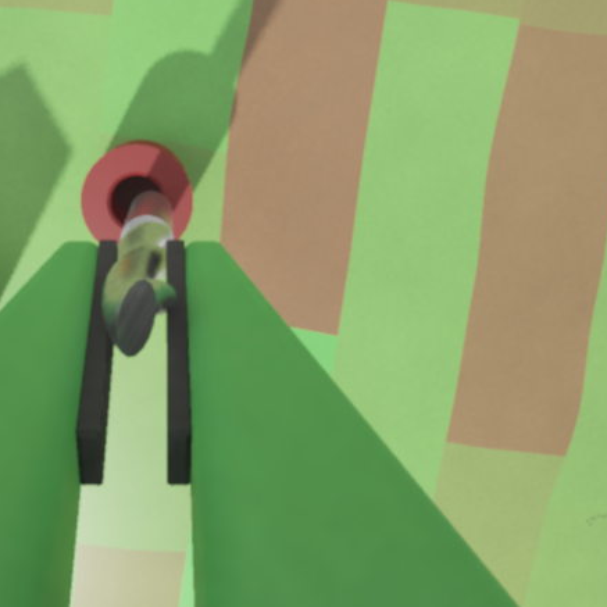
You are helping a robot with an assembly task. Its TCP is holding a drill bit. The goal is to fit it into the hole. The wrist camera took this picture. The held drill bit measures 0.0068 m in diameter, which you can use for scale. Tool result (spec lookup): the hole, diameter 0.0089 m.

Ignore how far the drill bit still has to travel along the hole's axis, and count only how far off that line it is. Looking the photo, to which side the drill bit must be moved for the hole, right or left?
Left
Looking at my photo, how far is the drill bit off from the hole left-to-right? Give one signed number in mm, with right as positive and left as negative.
+2.4 mm
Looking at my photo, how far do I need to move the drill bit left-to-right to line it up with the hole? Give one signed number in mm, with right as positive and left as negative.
-2.4 mm
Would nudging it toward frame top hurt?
No
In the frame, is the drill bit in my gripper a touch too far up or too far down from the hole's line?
down
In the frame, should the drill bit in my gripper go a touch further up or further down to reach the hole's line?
up
